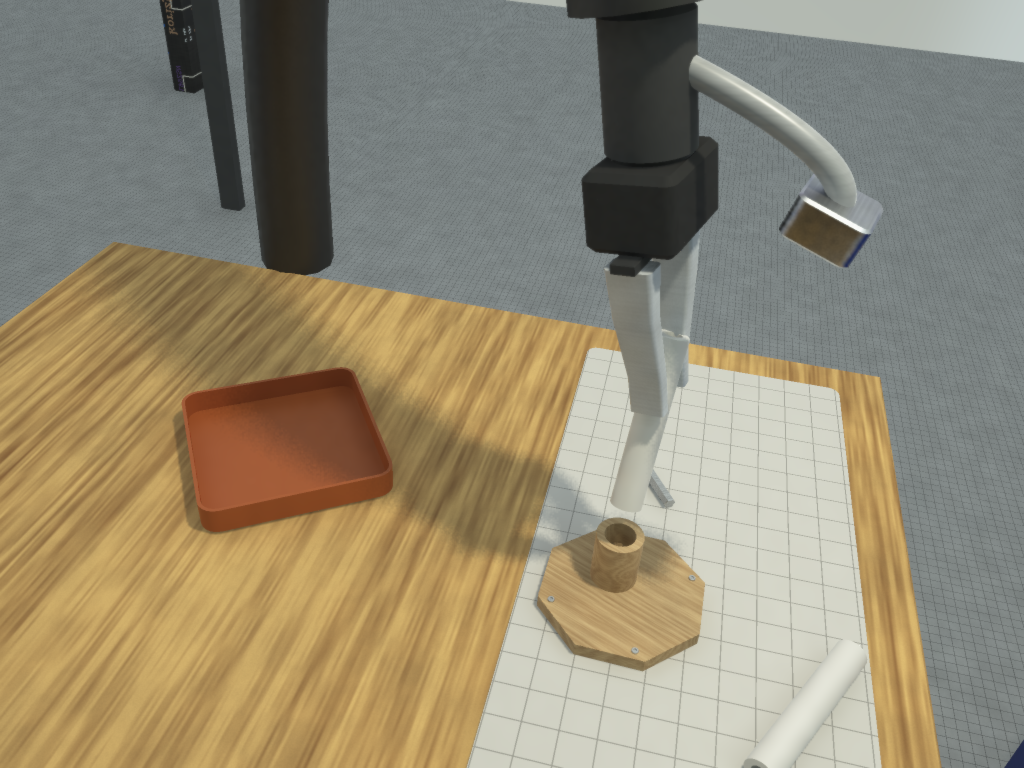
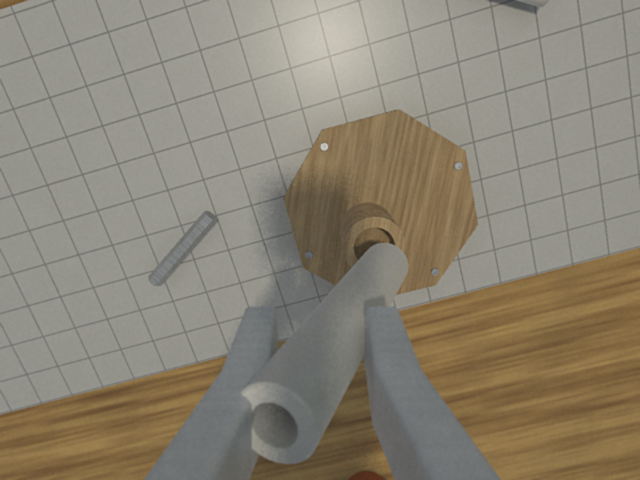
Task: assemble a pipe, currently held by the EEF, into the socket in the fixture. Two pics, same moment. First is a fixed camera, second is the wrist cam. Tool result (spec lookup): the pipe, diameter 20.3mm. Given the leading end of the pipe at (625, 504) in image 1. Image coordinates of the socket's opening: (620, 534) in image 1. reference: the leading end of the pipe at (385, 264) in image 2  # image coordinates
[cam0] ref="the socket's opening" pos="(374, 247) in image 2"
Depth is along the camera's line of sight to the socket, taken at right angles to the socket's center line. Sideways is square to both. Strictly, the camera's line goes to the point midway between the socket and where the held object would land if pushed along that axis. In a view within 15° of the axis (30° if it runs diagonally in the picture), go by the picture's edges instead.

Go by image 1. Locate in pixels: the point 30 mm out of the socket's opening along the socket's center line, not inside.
(626, 501)

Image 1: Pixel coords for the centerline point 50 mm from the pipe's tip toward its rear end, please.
(646, 431)

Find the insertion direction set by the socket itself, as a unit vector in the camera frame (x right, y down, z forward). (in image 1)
[-0.06, 0.80, 0.59]

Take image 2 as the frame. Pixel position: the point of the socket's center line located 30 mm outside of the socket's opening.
(382, 266)

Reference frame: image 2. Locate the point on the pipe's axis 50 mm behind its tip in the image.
(354, 309)

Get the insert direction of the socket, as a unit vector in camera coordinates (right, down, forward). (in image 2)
[0.00, -0.27, 0.96]

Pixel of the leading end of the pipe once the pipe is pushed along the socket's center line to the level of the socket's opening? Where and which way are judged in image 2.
(377, 246)

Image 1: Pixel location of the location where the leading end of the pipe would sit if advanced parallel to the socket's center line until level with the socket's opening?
(620, 536)

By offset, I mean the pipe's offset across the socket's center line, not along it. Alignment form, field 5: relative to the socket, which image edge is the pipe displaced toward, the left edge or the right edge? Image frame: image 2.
Right edge

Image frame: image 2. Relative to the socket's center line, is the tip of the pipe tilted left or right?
Right

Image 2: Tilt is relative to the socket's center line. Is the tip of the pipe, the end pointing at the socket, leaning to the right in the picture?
Yes
